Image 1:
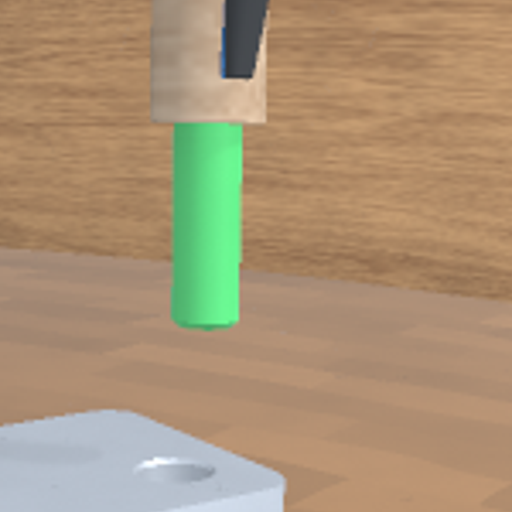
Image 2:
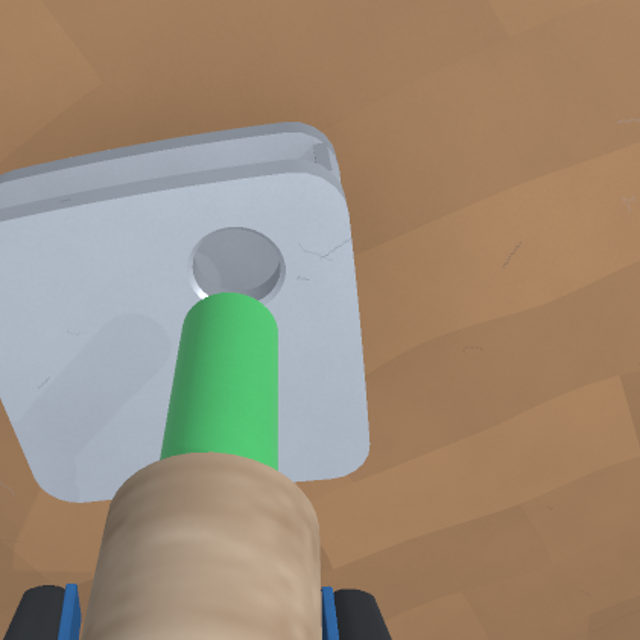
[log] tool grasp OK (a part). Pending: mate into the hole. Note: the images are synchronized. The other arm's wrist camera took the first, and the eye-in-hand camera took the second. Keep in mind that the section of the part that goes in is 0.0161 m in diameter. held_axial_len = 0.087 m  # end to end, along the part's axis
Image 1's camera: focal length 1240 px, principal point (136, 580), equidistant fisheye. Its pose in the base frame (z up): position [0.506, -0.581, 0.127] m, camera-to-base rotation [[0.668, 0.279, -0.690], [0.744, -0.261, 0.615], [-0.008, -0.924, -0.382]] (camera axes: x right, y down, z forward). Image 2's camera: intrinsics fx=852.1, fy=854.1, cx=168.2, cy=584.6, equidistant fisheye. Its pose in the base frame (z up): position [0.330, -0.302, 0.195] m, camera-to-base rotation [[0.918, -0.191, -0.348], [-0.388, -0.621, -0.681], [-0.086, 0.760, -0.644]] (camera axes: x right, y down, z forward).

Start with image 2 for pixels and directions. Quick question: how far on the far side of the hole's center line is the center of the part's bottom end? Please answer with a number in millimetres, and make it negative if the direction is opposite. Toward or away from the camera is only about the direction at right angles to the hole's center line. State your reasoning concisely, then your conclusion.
Image 2: tip at (230, 329), hole at (236, 270)
Image 1: tip at (204, 325), hole at (174, 470)
Let g be the gap along the axis, d the offset away from image 2's camera, and s the offset to the right in image 2
s ≈ -0.5 mm
In image 2 it looks 10.0 mm out along the axis: 0.48 g + 0.88 d = 10.0
In image 1 it looks 34.7 mm out along the axis: 0.95 g - 0.11 d - 0.28 s = 34.7
Solving: g = 35.5 mm, d = -8.0 mm
Answer: -8.0
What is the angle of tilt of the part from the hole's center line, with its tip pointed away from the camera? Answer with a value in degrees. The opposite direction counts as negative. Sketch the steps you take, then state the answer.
If it were straight, the part would be seen about 32° from end-on
It's seen about 31° from end-on
Its back end leans 32 - 31 = 1° toward the camera, so its tip points away from the camera
Answer: 1
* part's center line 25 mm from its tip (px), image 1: (206, 222)
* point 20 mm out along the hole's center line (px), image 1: (174, 390)
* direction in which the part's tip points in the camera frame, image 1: [-0.01, 0.93, 0.36]
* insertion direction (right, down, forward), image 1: [0.01, 0.92, 0.38]
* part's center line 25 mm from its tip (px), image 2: (222, 418)
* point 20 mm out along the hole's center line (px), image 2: (233, 320)
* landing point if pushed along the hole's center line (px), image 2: (235, 237)
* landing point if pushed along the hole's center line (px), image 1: (203, 466)
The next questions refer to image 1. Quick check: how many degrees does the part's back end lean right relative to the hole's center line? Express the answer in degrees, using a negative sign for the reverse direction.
1
